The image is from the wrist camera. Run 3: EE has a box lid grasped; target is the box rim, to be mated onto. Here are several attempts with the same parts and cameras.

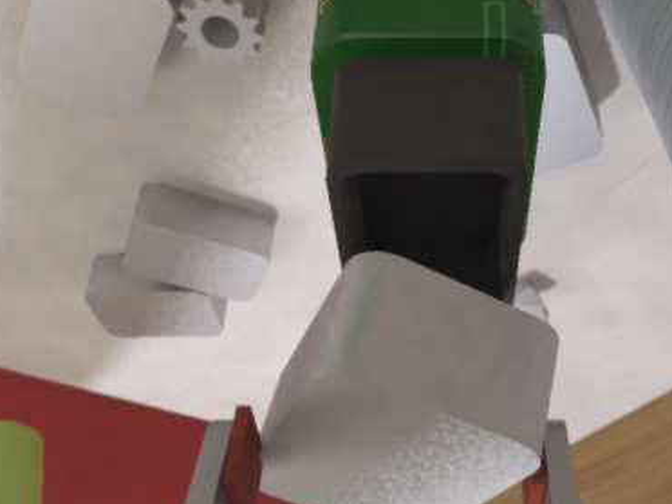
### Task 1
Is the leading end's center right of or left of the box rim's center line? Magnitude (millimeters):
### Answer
left, 3.6 mm

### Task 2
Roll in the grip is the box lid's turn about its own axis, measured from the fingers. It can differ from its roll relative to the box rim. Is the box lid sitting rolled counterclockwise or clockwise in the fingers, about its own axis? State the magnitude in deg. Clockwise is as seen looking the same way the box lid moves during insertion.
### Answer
clockwise, 24 deg

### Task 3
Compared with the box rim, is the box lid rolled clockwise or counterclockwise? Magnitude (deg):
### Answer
clockwise, 24 deg

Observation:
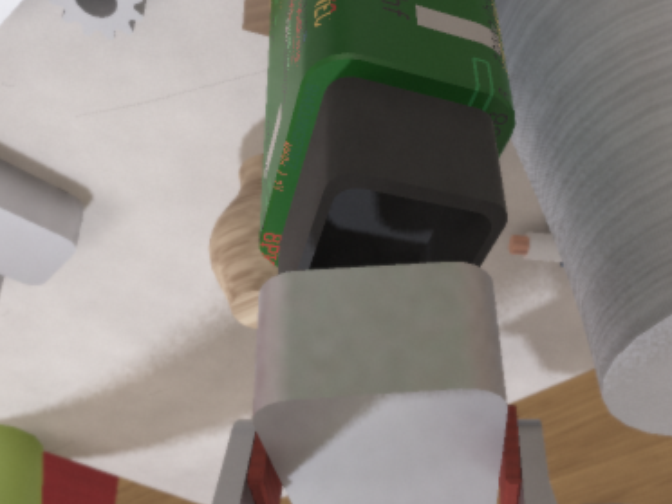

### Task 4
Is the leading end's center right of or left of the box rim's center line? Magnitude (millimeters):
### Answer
right, 0.1 mm

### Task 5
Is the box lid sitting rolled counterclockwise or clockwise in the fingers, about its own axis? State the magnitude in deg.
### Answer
counterclockwise, 1 deg

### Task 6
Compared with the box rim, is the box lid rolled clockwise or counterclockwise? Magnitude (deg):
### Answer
counterclockwise, 21 deg
